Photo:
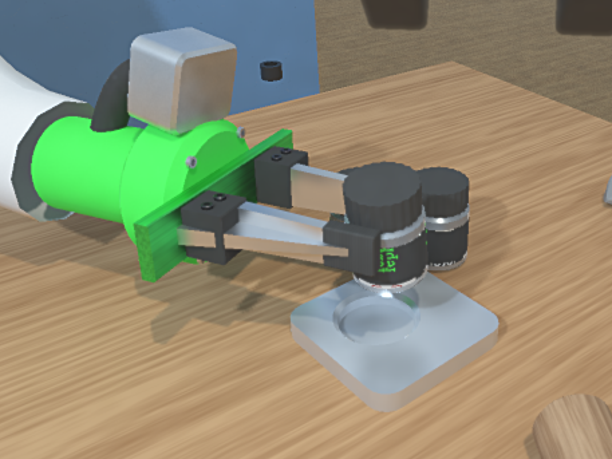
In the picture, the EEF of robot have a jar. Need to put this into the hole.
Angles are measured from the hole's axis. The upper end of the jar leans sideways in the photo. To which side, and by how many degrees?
Left, 4°

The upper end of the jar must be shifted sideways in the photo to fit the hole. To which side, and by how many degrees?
Right, 4°

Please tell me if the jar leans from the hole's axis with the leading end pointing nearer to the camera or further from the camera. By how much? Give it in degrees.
7° further

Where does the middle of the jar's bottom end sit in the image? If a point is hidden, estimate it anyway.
[390, 270]

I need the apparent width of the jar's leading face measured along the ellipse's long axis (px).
66

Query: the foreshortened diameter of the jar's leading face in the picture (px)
44

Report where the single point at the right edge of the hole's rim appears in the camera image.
[415, 314]

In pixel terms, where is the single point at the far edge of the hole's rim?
[376, 292]

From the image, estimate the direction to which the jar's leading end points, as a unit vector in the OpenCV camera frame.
[0.05, 0.80, 0.59]

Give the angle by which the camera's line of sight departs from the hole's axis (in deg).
51

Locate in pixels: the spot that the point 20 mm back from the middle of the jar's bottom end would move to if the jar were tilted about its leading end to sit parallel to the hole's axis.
[390, 227]

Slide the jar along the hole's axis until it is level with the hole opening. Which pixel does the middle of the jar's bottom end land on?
[390, 318]
